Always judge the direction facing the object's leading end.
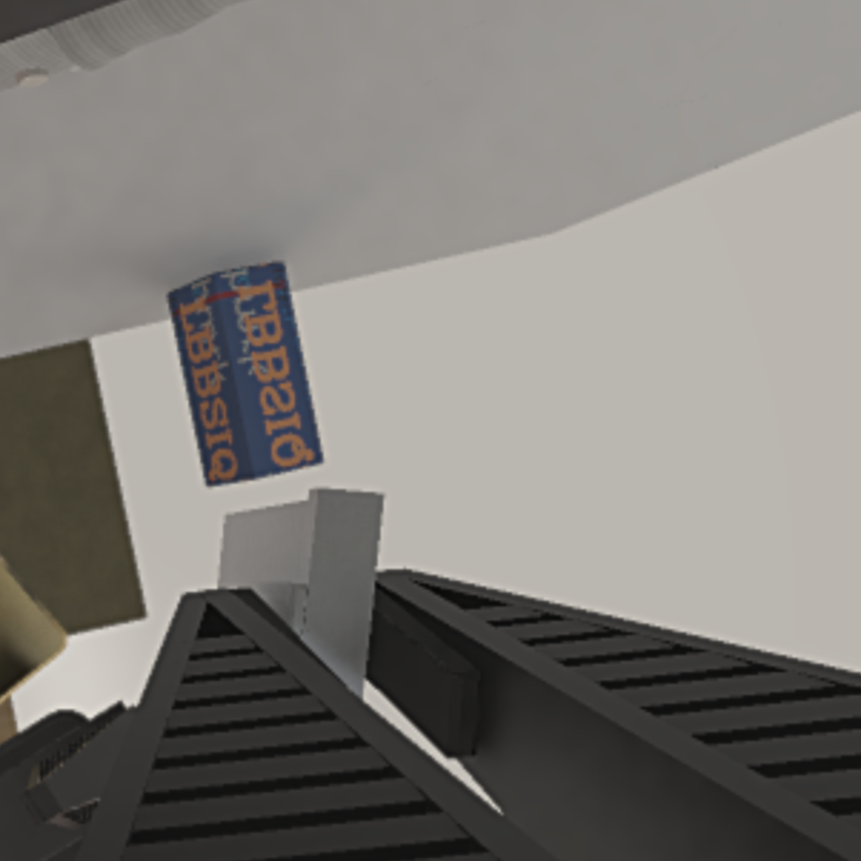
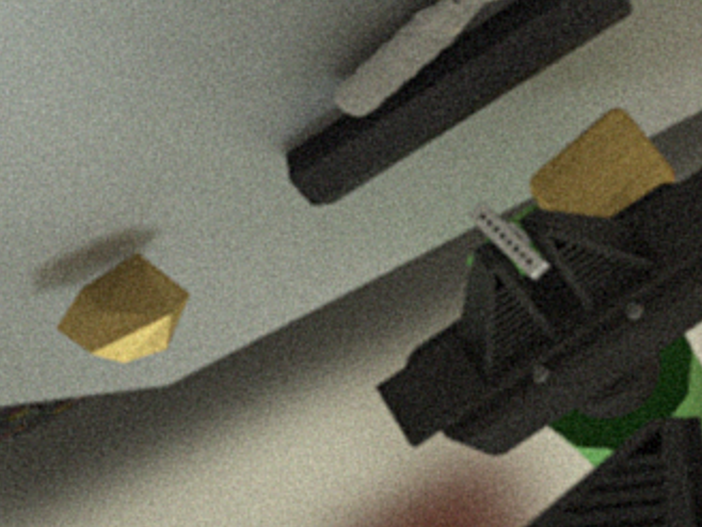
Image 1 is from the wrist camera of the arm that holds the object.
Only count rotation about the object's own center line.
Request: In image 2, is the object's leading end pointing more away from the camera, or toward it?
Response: toward
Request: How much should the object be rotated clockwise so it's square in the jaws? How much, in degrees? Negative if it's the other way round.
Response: +11.9
